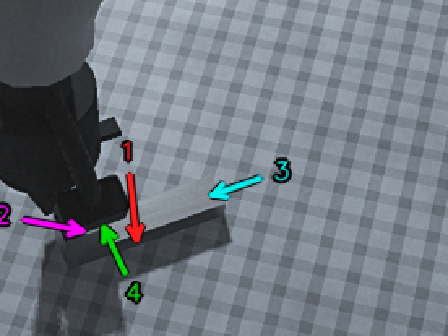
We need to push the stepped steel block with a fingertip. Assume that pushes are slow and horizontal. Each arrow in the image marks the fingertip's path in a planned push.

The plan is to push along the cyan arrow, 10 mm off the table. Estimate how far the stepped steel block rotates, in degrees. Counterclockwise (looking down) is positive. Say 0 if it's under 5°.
0
